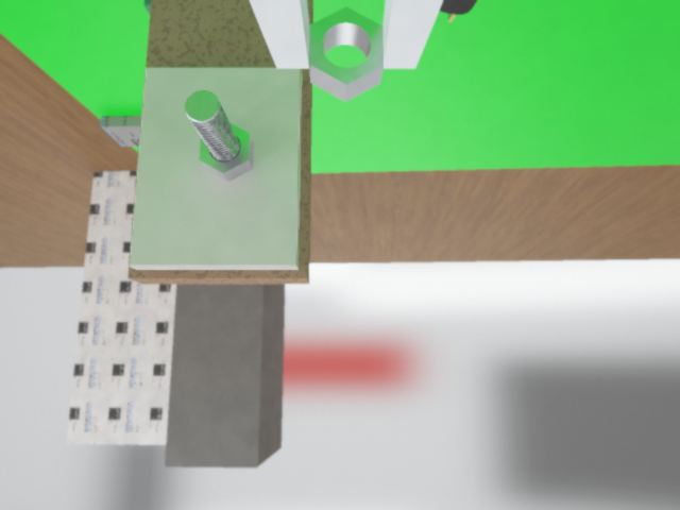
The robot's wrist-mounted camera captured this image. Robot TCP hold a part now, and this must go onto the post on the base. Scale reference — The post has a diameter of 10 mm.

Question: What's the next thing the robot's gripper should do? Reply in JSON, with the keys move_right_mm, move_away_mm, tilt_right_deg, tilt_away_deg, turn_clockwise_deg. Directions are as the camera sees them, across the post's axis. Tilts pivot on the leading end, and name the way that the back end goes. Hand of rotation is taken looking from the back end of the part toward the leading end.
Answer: {"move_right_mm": -37.4, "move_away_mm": 12.6, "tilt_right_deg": -1, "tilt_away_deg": 2, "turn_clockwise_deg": 0}
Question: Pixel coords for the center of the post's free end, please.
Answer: (201, 105)
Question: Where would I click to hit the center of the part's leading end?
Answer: (345, 65)
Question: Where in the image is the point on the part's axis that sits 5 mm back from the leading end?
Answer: (345, 53)
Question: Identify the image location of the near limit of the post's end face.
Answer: (205, 121)
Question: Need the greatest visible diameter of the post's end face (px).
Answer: 35 px
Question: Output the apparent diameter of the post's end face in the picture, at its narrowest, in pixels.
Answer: 32 px
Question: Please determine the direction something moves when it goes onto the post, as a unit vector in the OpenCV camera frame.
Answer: [0.00, 0.21, 0.98]
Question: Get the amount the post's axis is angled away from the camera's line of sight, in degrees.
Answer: 30°
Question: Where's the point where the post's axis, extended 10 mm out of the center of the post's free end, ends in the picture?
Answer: (191, 87)
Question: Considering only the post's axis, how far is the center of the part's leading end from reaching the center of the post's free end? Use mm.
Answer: 23.6 mm
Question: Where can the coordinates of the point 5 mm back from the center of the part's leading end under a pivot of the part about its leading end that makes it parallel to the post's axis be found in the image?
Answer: (345, 53)
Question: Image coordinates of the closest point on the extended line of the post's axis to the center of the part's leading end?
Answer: (175, 58)
